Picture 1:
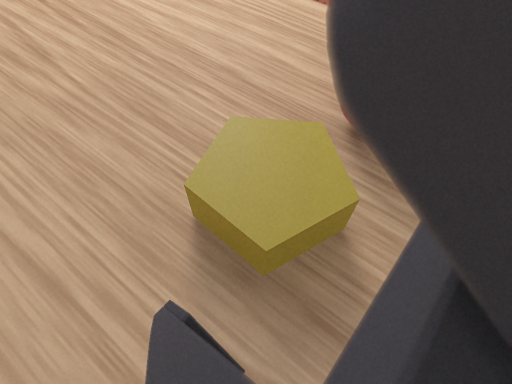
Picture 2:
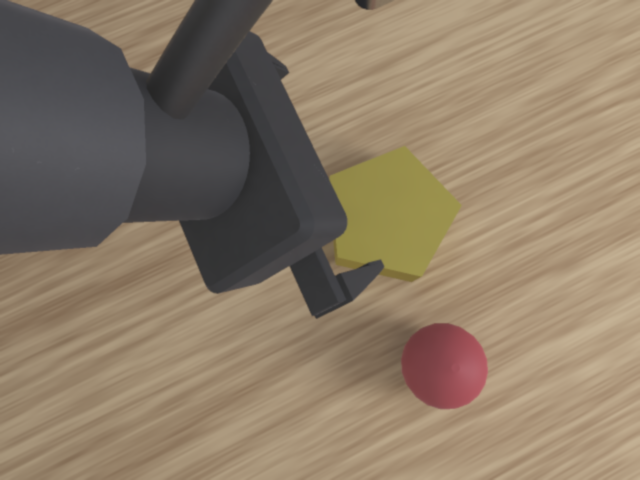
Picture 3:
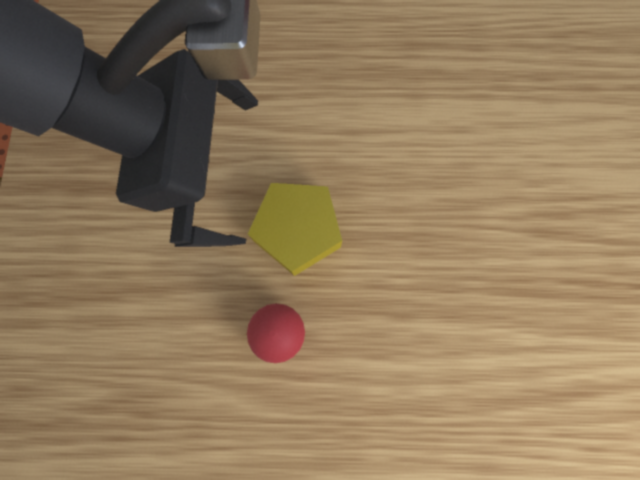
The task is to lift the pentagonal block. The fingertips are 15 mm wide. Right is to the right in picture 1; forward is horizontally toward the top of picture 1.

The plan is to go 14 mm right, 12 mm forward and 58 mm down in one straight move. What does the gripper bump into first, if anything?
Nothing
